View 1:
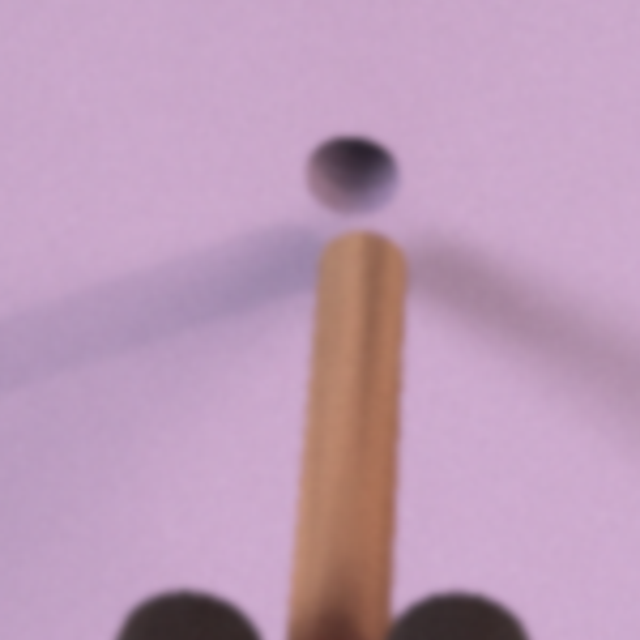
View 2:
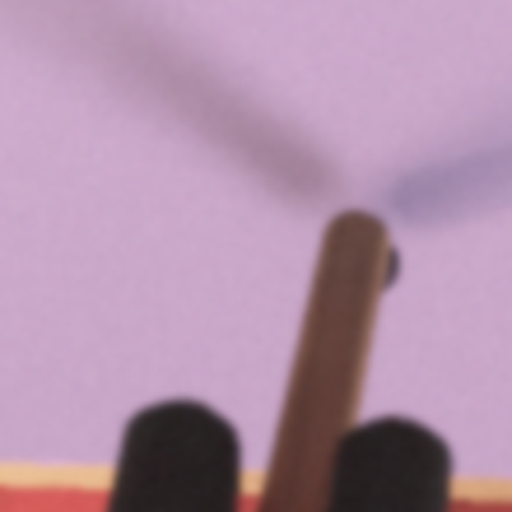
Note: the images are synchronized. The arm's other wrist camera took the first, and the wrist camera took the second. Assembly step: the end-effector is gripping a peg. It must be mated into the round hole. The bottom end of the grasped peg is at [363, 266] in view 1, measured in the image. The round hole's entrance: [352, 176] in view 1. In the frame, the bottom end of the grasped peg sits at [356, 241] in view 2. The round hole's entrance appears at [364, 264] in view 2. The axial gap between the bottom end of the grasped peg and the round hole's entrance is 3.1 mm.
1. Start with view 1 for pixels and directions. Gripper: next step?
Shift the peg 0.1 cm left and 0.4 cm closer to the camera. Then guide it straight in.
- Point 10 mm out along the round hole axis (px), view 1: [340, 289]
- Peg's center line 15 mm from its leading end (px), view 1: [350, 455]
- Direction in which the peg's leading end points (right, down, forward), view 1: [-0.01, -0.73, 0.68]
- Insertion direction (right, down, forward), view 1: [0.01, -0.72, 0.70]
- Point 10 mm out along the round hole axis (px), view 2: [350, 347]
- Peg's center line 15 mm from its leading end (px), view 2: [330, 365]
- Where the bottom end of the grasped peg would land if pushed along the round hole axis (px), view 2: [360, 217]
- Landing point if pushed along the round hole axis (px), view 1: [366, 232]
